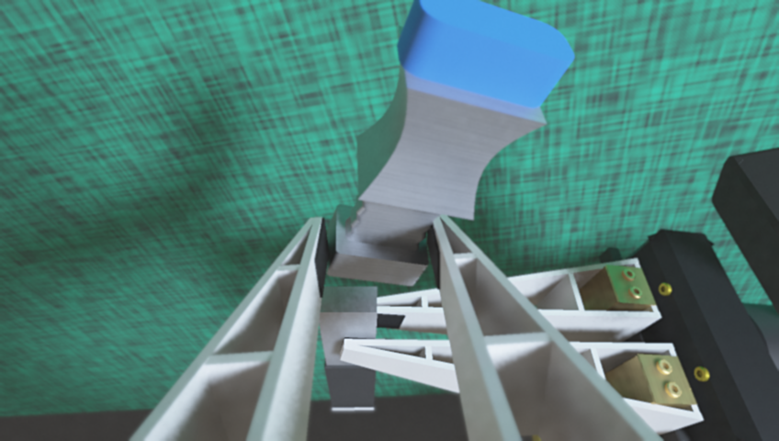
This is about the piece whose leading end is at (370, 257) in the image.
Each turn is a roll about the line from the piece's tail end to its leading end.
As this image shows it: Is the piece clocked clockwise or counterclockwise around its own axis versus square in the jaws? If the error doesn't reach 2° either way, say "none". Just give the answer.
none
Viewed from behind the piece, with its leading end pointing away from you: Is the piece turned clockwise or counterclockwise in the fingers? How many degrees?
0°
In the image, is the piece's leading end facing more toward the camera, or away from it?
Away
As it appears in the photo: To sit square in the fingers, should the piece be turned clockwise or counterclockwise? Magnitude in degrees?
0°
